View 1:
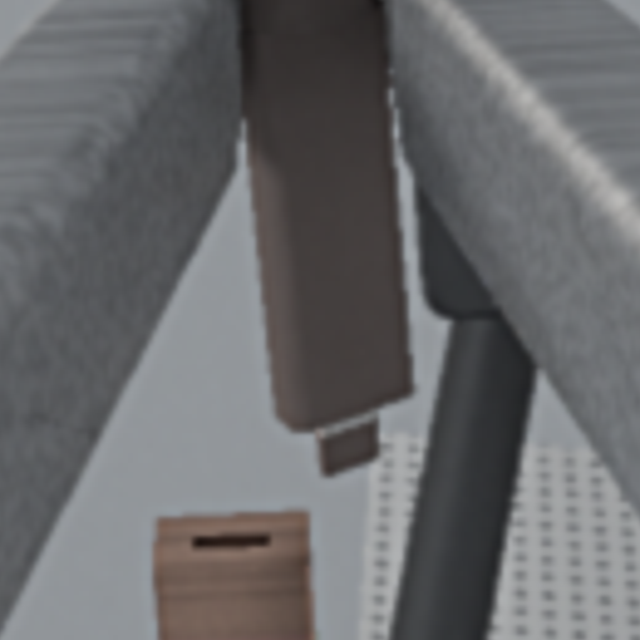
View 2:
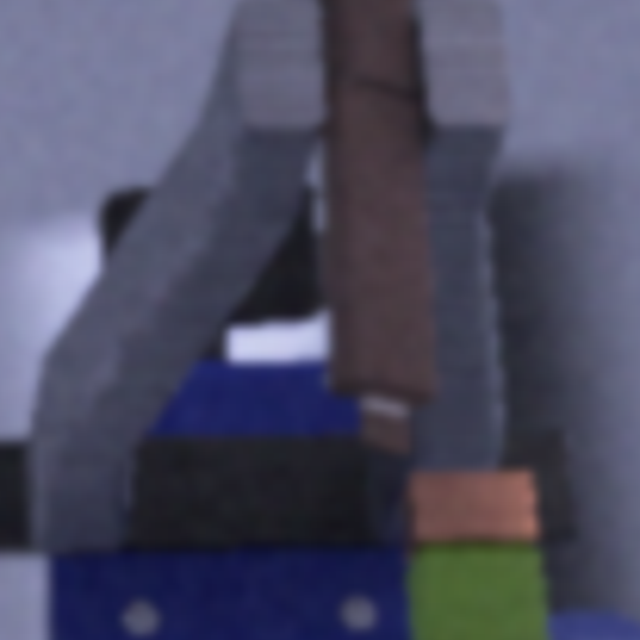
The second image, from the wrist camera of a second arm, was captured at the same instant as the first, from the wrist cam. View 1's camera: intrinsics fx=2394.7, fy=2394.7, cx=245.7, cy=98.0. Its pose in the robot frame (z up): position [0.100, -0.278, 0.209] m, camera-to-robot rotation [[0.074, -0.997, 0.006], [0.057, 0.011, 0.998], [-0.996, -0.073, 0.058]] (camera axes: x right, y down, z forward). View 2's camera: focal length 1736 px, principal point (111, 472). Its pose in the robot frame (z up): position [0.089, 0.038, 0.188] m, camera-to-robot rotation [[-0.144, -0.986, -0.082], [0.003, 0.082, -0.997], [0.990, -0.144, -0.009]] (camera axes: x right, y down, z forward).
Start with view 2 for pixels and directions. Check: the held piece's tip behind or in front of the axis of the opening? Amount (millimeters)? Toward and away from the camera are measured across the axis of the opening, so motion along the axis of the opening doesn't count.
In front, 9.0 mm
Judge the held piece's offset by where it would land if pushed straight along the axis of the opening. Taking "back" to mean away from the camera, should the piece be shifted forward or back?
back
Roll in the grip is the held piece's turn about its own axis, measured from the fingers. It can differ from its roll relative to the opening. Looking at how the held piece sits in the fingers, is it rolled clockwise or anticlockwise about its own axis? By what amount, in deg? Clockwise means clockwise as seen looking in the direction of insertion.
Unclear from this view: somewhere between 10 deg anticlockwise and 38 deg anticlockwise. A closer look or another angle would help.
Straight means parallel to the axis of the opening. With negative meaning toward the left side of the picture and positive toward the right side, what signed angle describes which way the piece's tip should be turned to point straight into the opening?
+2°
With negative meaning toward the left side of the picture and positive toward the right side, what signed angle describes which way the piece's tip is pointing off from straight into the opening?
-2°
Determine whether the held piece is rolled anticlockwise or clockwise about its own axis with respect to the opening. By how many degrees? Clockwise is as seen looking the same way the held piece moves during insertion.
Unclear from this view: somewhere between 19 deg anticlockwise and 47 deg anticlockwise. I'd look again from closer, or from another side.
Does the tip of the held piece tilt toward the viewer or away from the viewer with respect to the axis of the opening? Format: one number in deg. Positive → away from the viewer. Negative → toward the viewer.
-1
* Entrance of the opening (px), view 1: (231, 541)
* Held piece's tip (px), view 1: (350, 466)
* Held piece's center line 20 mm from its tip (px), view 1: (326, 208)
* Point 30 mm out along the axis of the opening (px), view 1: (200, 133)
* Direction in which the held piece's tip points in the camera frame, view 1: [0.10, 0.91, 0.39]
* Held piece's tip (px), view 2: (386, 449)
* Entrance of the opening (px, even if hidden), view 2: (464, 484)
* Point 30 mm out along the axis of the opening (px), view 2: (434, 188)
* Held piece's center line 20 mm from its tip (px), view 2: (376, 240)
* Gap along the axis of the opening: 0.8 mm
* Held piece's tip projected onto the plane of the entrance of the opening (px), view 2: (386, 458)
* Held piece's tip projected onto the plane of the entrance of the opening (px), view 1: (351, 475)
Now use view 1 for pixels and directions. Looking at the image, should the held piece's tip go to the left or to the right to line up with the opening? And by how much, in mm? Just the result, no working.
Left, 8.4 mm
